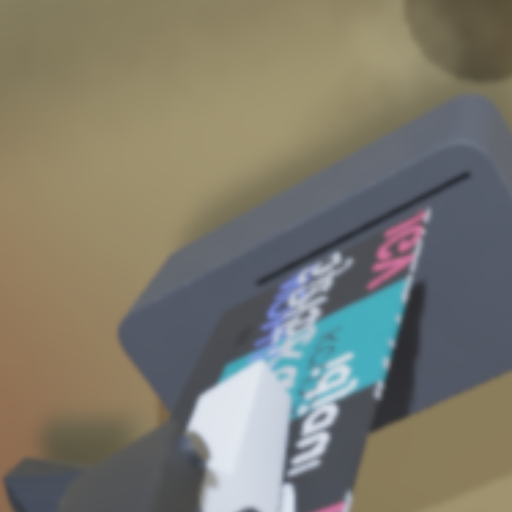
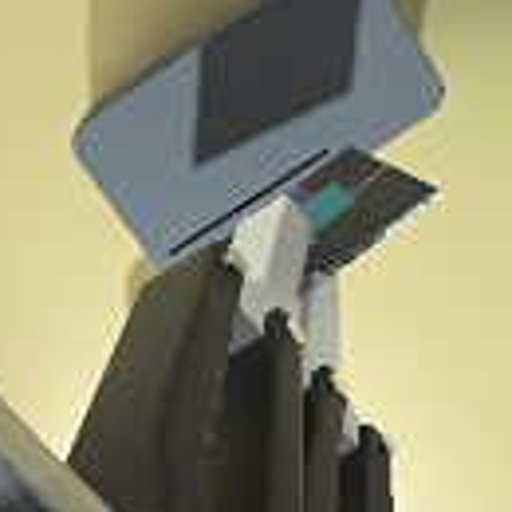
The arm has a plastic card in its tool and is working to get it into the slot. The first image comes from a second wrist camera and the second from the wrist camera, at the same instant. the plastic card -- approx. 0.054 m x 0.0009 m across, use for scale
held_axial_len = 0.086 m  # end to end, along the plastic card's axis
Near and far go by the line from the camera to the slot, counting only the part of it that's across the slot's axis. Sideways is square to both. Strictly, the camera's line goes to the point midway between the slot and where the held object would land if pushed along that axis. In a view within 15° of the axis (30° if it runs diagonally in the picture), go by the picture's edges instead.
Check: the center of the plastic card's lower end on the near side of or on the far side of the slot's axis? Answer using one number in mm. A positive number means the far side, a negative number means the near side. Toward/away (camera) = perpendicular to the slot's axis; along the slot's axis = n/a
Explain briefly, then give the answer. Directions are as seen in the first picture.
The first picture: tip at (321, 264), slot at (359, 231)
The second picture: tip at (271, 205), slot at (247, 203)
Let g be the gap along the axis, d the offset away from the first picture's camera, and s the offset to the right in the first picture
s ≈ -4.8 mm
In the first picture it looks 9.1 mm out along the axis: 0.41 g + 0.91 d + 0.02 s = 9.1
In the second picture it looks 1.5 mm out along the axis: 0.3 g - 0.86 d - 0.41 s = 1.5
Solving: g = 12.0 mm, d = 4.7 mm
Answer: +4.7
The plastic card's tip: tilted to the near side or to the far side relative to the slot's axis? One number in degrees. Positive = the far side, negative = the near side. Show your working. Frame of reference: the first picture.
Tip at (321, 264)
30 mm back along its center line: (286, 349)
If it were straight, that would be at (292, 330)
The difference has a component of 20.8 px to the far side
At about 4.65 px/mm, that's 20.8 / 4.65 = 4.5 mm
Its back end leans asin(4.5 / 30) = 9° that way, so its tip points to the near side
Answer: -9
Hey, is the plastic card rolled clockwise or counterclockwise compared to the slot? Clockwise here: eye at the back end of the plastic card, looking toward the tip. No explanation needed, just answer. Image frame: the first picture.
Counterclockwise
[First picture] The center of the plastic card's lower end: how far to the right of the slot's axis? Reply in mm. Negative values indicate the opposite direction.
-4.8
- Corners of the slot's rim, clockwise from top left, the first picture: (257, 280), (464, 172), (468, 178), (261, 286)
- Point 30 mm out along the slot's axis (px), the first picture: (336, 291)
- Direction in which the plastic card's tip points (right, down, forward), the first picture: [0.19, -0.53, 0.82]
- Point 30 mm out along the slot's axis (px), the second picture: (252, 238)
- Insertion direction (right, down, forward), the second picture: [-0.15, -0.21, 0.97]
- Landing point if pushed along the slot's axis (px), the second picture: (268, 193)
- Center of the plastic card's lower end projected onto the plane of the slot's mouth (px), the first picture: (330, 241)
